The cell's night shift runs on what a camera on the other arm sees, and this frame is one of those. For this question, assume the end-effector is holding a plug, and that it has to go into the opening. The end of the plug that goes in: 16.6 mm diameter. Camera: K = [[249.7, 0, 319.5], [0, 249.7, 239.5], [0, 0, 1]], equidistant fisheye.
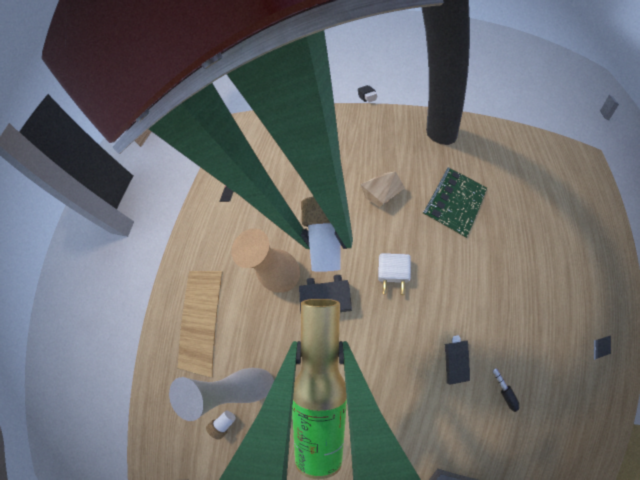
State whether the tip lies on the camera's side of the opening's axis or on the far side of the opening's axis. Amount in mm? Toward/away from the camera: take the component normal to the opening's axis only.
Can't tell exactly from this view: somewhere between 0.0 mm and 11.0 mm to the far side. A closer look or another angle would help.

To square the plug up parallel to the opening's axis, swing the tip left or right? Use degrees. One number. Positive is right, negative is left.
-3.2

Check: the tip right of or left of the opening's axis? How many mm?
Right, 2.8 mm

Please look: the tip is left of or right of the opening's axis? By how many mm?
Right, 2.8 mm
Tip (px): (326, 269)
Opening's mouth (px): (320, 302)
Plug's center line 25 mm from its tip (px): (324, 221)
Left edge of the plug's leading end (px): (311, 270)
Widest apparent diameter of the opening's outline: 32 px
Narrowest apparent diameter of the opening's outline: 7 px
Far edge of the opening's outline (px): (320, 299)
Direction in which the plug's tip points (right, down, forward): [0.05, 1.00, -0.03]
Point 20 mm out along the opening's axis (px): (320, 264)
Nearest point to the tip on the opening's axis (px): (320, 270)
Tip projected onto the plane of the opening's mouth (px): (325, 301)
